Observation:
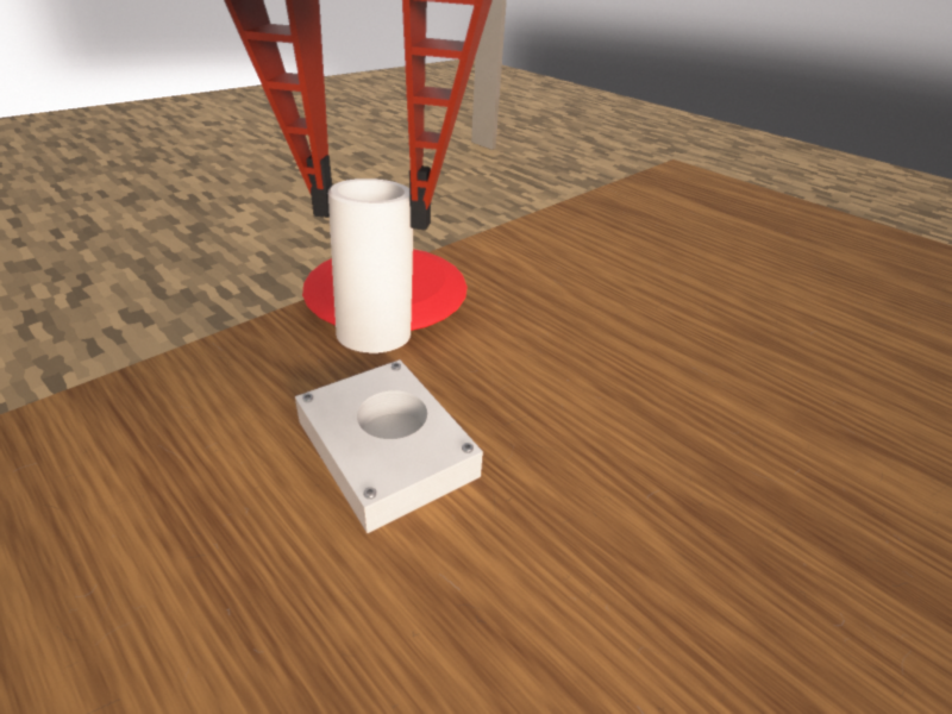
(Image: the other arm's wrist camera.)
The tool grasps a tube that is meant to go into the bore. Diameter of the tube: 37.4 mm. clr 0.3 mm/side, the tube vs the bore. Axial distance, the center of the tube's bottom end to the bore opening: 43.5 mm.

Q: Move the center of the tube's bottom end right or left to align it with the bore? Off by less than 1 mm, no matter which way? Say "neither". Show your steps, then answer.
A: Tip at [373, 332], bore at [392, 413]
Gap along the axis ≈ 43.5 mm
Pushed straight in, it lands at [378, 396]
Its miss has a component of 13.2 px left
Scale that way ≈ 1.84 px/mm
Offset = 13.2 / 1.84 = 7.2 mm
Answer: right
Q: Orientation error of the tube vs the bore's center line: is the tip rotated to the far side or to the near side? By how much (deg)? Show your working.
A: If it were straight, the tube would be seen about 55° from end-on
It's seen about 59° from end-on
Its top leans 59 - 55 = 4° to the far side, so its tip points to the near side
Answer: near side, 4 degrees
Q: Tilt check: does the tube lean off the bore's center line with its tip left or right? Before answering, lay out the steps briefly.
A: Tip at [373, 332]
50 mm back along its center line: [372, 240]
If it were straight, that would be at [367, 243]
The difference has a component of 4.8 px right
At about 2.2 px/mm, that's 4.8 / 2.2 = 2.2 mm
Its top leans asin(2.2 / 50) = 3° that way, so its tip points left
Answer: left
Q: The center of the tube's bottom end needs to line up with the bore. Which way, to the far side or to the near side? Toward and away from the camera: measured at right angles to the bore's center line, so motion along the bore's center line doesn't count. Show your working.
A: Tip at [373, 332], bore at [392, 413]
Gap along the axis ≈ 43.5 mm
Pushed straight in, it lands at [378, 396]
Its miss has a component of 18.3 px to the far side
Scale that way ≈ 1.23 px/mm
Offset = 18.3 / 1.23 = 14.9 mm
Answer: near side
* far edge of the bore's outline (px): [390, 391]
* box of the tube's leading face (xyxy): [336, 315, 410, 352]
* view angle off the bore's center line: 47 degrees
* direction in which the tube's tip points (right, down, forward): [-0.08, 0.84, 0.54]
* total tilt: 5 degrees
